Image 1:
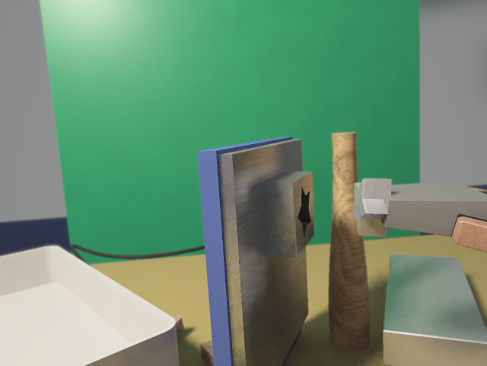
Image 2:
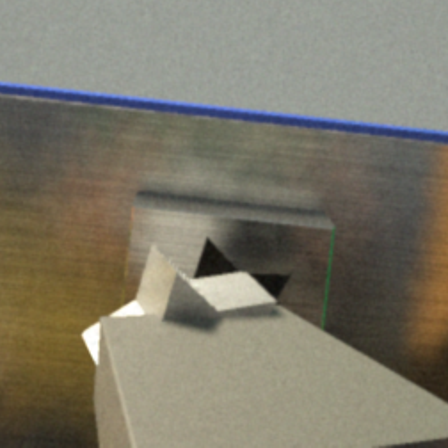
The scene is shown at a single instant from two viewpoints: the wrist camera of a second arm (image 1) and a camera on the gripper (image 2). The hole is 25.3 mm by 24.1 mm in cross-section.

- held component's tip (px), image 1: (358, 205)
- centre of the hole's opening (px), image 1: (304, 211)
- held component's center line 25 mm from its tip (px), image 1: (418, 207)
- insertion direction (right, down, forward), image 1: [-0.92, 0.00, 0.39]
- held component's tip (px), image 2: (170, 324)
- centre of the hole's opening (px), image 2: (222, 313)
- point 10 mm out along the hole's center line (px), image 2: (224, 333)
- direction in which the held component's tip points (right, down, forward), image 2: [-0.35, -0.13, 0.93]
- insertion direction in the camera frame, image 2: [-0.02, 0.00, 1.00]
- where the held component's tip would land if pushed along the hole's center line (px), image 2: (174, 277)
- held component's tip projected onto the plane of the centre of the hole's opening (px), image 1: (299, 204)
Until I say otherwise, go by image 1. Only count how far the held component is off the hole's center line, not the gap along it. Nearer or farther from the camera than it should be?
nearer
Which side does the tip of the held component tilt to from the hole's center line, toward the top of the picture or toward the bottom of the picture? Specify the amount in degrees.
1 degree up
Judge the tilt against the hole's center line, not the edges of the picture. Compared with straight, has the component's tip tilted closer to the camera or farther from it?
Closer to the camera.
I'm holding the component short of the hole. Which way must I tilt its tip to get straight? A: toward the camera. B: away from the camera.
B
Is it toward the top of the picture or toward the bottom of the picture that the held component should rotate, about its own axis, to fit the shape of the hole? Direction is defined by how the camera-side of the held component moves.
up
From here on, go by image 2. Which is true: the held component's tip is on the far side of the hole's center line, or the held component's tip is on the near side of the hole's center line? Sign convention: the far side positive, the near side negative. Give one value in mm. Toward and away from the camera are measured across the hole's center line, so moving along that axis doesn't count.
-6.2
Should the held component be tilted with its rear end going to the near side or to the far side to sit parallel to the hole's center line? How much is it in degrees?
8 degrees to the near side
